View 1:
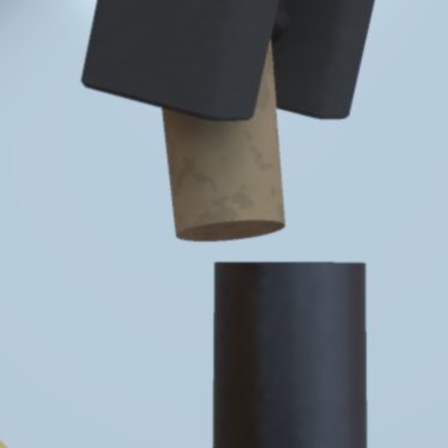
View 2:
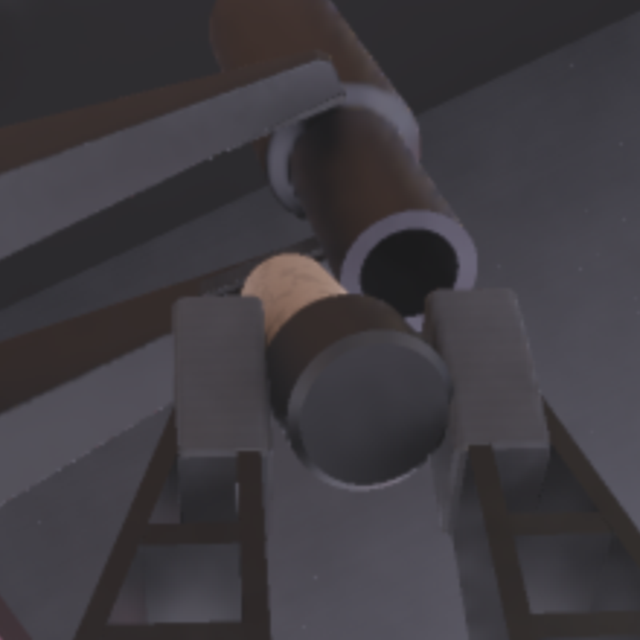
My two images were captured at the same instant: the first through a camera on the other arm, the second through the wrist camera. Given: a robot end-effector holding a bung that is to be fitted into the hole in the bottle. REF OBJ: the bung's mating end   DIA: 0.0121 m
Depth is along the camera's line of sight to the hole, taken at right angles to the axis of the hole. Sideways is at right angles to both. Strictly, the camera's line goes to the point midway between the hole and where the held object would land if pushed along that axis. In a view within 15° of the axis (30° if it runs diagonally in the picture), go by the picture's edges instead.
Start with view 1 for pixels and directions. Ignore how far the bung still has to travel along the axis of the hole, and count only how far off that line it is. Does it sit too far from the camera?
No.
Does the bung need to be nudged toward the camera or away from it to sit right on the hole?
Away from it
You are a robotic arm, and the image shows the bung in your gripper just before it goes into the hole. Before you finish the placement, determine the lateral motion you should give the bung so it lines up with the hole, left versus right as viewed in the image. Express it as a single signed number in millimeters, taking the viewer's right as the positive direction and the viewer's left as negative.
+6 mm
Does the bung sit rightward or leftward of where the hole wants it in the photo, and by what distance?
Leftward, 6 mm
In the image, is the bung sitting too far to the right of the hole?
No
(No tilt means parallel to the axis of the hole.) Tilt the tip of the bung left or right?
Left
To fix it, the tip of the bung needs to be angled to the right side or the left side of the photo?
It needs to be angled to the left side.
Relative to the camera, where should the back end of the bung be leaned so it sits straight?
Toward the camera
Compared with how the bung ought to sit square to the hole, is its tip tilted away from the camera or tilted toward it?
Toward it
